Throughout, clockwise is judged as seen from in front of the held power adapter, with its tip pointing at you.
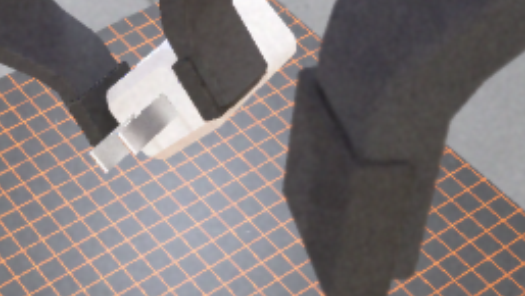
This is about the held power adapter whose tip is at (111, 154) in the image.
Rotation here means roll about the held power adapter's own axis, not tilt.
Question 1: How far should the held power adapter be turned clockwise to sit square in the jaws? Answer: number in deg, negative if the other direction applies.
11
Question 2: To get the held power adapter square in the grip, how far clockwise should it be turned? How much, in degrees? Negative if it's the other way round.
11
